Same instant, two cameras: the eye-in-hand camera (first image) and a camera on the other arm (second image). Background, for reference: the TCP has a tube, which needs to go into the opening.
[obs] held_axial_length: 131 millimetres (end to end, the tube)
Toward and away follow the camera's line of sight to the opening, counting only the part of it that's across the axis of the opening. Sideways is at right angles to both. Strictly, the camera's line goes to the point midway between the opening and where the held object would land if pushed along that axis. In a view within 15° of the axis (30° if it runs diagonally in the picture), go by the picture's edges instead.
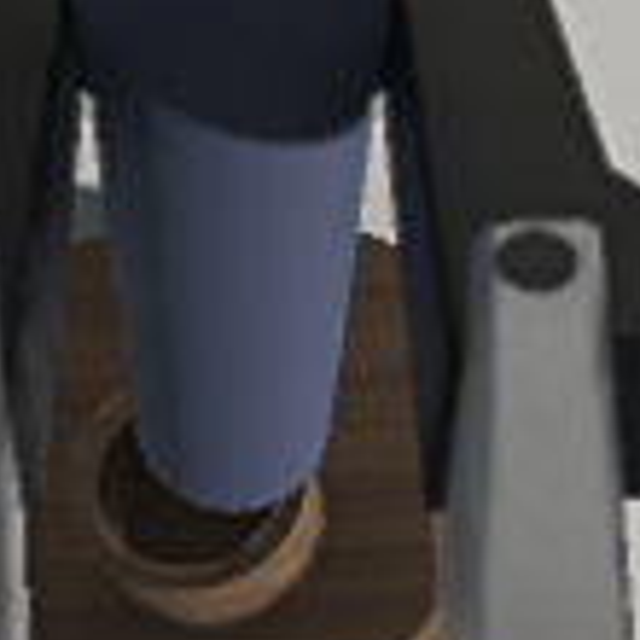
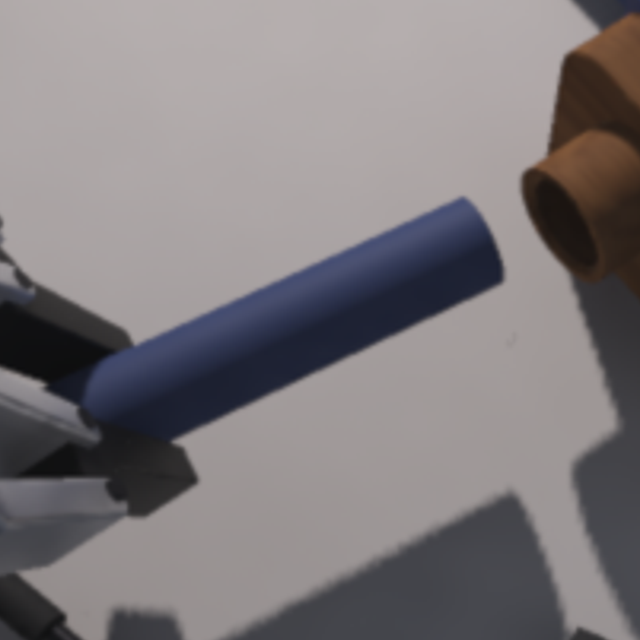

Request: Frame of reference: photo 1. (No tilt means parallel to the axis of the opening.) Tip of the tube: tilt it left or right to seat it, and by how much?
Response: Right by 7°

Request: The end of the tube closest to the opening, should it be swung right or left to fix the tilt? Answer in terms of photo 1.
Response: It should be swung right.

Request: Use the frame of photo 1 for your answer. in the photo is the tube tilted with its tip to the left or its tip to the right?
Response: left

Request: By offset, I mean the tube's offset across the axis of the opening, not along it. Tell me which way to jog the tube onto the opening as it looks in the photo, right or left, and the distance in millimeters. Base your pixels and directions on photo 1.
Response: Left, 8.2 millimeters

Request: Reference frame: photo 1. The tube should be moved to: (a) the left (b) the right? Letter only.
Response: a

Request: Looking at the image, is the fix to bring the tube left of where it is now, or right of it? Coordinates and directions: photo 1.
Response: The fix is to bring it left.
